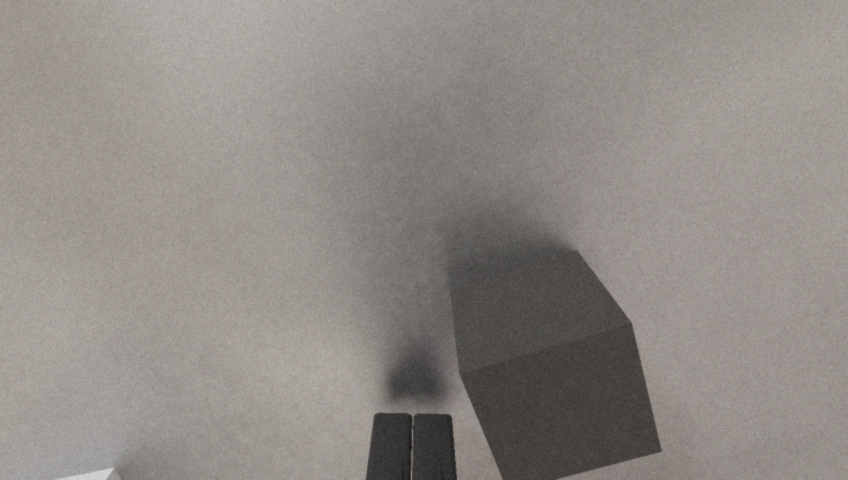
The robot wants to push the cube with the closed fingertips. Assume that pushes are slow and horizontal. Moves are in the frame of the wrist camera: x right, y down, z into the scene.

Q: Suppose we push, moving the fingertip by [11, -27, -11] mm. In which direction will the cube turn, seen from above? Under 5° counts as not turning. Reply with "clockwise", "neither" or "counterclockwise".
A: clockwise

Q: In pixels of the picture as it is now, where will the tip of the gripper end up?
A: [465, 316]

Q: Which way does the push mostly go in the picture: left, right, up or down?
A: up

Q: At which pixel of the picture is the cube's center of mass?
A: [544, 363]
